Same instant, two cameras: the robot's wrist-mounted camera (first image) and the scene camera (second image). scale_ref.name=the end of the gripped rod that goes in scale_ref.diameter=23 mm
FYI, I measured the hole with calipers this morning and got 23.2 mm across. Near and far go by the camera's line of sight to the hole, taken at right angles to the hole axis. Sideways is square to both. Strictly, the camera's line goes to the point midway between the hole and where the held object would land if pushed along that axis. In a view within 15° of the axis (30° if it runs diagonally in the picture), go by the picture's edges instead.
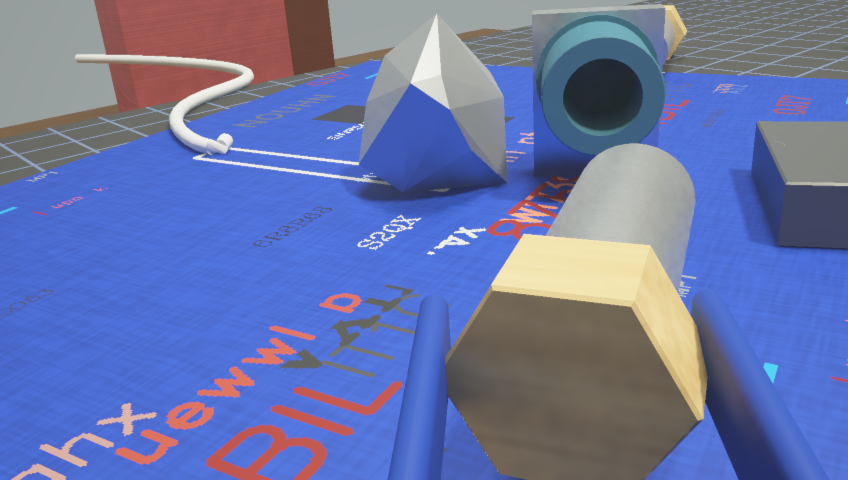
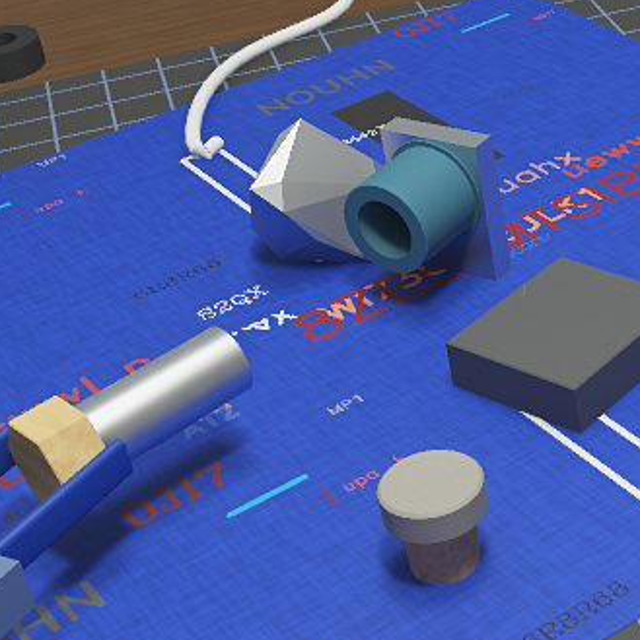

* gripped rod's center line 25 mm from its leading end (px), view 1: (614, 251)
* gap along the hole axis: 82.6 mm
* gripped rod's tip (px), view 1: (634, 199)
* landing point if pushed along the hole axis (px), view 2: (387, 232)
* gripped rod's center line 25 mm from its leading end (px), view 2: (162, 398)
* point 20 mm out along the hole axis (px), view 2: (349, 258)
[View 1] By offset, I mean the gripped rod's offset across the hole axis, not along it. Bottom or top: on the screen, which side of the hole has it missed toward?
bottom
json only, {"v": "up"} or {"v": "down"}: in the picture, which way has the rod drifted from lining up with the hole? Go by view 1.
{"v": "down"}
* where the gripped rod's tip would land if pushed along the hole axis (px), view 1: (605, 101)
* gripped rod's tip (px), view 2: (229, 358)
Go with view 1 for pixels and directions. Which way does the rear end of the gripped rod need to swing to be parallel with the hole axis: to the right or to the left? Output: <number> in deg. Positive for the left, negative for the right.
-13
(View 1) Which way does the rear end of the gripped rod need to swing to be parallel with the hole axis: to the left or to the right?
right
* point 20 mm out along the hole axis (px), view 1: (607, 115)
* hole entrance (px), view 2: (384, 230)
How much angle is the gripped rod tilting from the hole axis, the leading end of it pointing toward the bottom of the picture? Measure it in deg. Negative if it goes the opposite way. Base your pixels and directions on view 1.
-2
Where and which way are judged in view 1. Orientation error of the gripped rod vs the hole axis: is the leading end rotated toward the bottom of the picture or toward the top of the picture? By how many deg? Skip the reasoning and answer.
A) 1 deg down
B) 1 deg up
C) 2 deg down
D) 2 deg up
D
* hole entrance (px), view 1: (602, 98)
